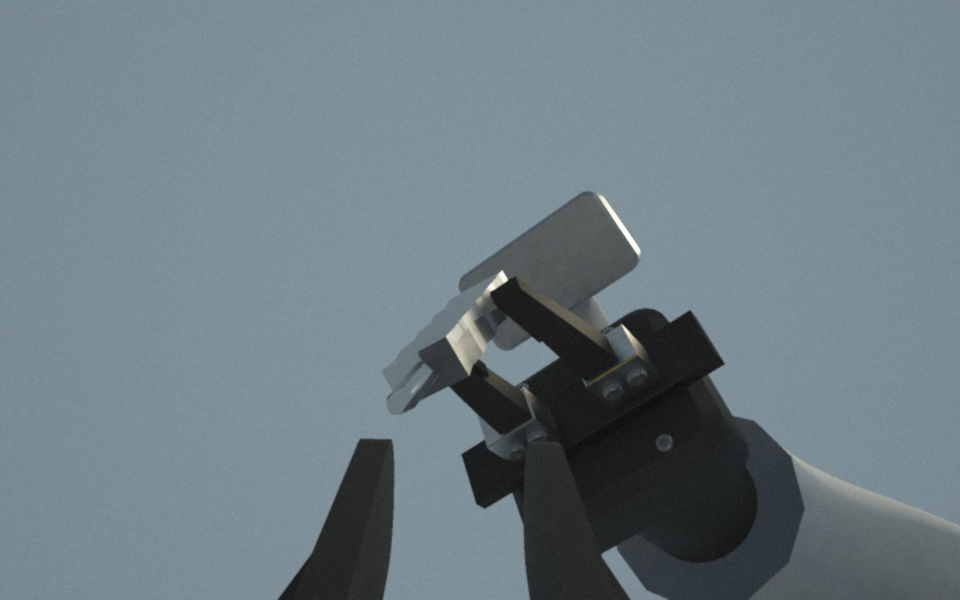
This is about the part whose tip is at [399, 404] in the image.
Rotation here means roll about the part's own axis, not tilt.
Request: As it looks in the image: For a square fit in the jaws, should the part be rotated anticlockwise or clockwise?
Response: anticlockwise
